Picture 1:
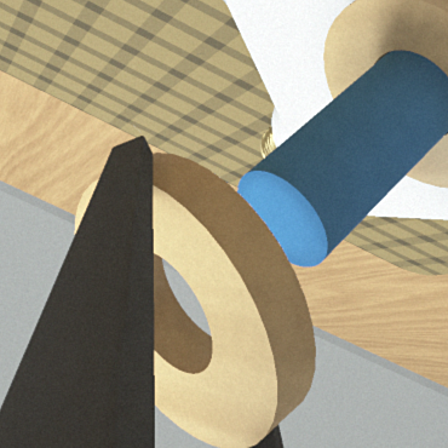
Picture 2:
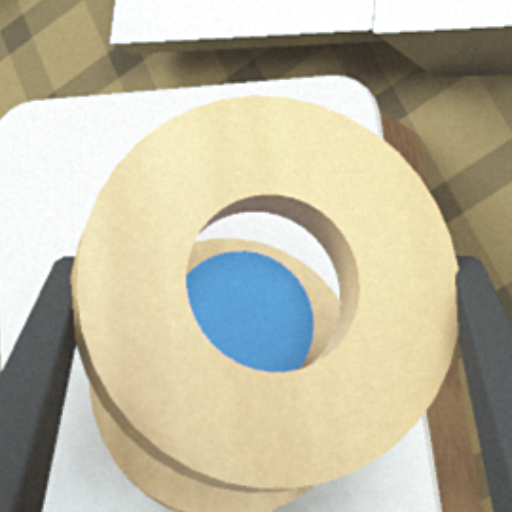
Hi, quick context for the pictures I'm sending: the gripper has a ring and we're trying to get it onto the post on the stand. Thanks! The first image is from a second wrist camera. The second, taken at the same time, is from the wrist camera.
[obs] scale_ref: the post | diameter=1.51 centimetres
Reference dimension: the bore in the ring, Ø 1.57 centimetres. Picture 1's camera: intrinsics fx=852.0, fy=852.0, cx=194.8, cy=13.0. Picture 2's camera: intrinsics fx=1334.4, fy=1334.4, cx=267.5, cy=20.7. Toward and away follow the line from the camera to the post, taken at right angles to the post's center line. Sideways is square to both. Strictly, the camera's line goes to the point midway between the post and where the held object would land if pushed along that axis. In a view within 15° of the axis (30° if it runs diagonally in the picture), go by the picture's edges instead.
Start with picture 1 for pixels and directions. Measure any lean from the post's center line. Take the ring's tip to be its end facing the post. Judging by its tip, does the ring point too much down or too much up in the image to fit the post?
down
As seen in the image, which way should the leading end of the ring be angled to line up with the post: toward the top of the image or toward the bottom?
top
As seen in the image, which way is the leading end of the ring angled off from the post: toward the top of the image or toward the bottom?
bottom
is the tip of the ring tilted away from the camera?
yes
